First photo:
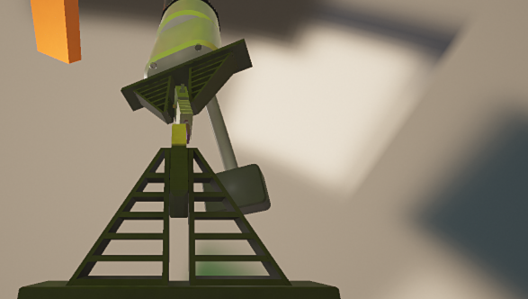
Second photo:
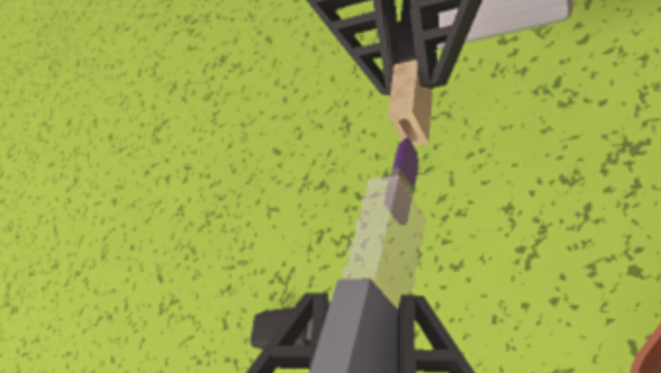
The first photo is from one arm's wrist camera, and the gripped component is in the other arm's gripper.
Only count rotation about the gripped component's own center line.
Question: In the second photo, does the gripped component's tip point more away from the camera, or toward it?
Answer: away

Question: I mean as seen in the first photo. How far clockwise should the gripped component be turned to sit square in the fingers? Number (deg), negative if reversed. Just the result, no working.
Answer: -27
